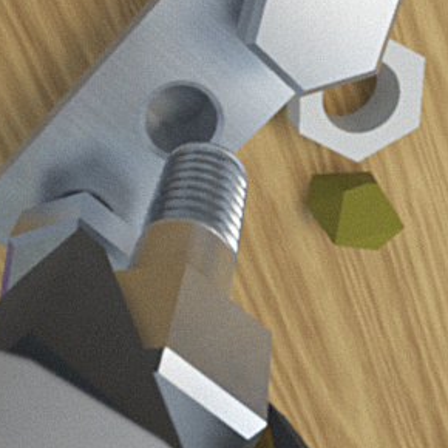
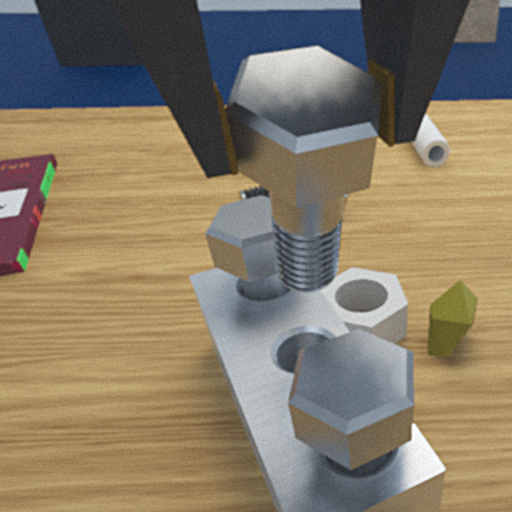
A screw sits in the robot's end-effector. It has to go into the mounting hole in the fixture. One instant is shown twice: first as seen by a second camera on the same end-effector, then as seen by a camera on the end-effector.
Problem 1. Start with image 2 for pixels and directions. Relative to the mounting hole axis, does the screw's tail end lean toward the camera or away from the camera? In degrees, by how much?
Toward, 18°
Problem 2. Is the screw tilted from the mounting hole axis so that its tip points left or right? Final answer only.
Left
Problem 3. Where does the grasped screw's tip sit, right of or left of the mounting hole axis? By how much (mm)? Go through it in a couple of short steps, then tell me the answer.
Tip at [306, 268], mounting hole at [305, 348]
Gap along the axis ≈ 32.9 mm
Pushed straight in, it lands at [317, 342]
Its miss has a component of 12.9 px right
Scale that way ≈ 2.84 px/mm
Offset = 12.9 / 2.84 = 4.5 mm
Answer: Right, 4.5 mm
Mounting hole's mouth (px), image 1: [181, 122]
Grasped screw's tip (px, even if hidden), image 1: [205, 176]
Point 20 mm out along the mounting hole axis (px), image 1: [184, 146]
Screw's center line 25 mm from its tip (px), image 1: [186, 251]
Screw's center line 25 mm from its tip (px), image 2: [307, 213]
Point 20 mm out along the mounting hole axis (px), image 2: [298, 305]
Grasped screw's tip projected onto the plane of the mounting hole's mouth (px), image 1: [196, 131]
